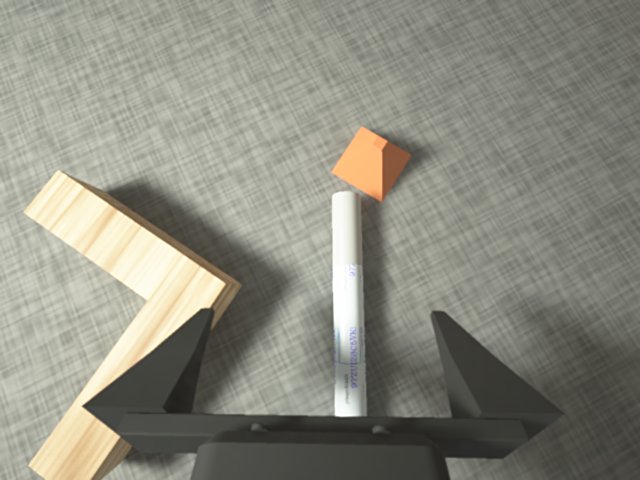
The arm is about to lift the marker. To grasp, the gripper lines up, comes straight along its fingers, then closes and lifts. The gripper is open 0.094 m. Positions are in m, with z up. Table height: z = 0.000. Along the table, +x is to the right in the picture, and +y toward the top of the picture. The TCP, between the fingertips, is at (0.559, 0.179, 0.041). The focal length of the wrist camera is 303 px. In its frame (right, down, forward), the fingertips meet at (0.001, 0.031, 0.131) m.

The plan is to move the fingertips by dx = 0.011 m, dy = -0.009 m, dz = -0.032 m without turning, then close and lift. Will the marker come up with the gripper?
Yes.
